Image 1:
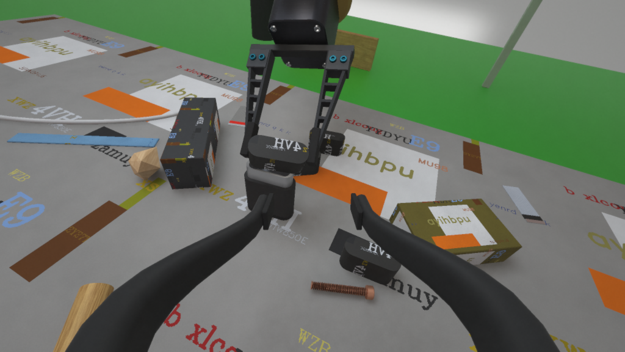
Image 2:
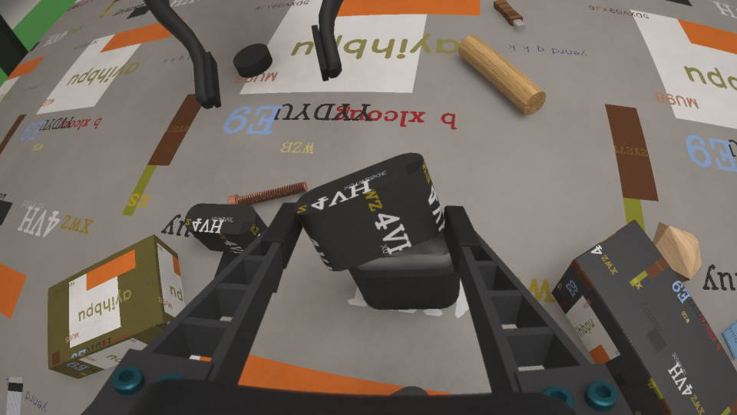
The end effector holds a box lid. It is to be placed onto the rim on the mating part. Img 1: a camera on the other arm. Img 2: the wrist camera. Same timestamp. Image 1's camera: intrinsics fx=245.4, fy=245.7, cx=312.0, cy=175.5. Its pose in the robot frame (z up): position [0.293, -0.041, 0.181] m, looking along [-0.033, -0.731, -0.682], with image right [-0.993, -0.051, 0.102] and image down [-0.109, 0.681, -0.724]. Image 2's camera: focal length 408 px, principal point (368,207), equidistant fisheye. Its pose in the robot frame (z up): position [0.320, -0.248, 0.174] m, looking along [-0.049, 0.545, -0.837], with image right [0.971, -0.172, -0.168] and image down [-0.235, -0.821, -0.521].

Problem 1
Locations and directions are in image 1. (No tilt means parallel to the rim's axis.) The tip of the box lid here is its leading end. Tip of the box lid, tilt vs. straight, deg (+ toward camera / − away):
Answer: -28.7°

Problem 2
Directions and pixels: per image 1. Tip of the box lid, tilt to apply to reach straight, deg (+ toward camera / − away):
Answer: 28.7°

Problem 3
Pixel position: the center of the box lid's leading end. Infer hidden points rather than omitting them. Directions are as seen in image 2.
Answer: (384,241)

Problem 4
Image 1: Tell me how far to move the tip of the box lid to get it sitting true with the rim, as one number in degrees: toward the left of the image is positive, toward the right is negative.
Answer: -3.6°

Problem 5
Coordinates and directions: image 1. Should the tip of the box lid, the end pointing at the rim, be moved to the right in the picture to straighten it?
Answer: Yes

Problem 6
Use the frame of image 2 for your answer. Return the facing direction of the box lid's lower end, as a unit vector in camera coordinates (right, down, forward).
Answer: [0.37, 0.80, 0.47]

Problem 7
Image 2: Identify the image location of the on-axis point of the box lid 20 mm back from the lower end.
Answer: (360,190)

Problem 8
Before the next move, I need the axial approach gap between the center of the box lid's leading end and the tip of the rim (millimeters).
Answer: 5.7 mm

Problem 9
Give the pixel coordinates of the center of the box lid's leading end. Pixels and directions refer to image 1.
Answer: (276,161)

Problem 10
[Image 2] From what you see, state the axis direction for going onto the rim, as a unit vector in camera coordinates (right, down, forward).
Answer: [0.17, 0.52, 0.84]

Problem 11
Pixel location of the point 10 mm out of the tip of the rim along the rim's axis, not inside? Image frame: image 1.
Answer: (269,157)

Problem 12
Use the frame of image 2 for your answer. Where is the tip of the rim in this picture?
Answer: (399,240)

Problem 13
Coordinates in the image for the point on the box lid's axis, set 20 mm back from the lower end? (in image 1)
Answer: (278,150)

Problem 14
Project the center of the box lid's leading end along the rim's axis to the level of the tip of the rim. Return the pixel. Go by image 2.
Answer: (386,248)

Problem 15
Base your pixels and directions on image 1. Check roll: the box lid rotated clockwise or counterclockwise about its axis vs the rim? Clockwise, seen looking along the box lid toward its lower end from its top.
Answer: counterclockwise

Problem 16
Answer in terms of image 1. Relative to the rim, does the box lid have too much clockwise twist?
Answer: No.

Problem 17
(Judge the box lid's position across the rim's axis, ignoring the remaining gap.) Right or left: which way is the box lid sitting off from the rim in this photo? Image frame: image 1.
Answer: right

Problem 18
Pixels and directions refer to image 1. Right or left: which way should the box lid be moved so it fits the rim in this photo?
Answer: left

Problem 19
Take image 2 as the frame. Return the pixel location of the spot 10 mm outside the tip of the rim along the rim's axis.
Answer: (396,225)

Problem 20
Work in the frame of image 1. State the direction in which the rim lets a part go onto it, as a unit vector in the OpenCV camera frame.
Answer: [-0.10, 0.72, 0.68]

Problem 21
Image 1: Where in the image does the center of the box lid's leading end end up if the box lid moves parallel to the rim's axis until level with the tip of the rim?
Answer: (276,166)

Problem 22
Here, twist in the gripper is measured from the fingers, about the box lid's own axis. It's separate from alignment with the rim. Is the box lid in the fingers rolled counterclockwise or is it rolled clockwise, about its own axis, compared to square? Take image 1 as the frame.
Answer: counterclockwise

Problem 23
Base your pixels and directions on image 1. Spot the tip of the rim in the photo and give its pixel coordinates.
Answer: (269,167)

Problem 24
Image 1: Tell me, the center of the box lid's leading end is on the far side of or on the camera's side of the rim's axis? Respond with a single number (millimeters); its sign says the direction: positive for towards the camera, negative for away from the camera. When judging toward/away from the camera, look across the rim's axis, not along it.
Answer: -1.2

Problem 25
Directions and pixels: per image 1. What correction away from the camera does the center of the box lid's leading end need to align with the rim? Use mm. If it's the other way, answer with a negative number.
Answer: -1.2

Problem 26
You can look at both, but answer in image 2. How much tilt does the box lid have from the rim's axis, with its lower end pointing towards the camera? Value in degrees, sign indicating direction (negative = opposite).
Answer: 27.9

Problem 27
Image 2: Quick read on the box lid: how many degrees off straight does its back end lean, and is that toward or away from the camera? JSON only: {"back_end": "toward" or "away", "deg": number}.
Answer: {"back_end": "away", "deg": 27.9}
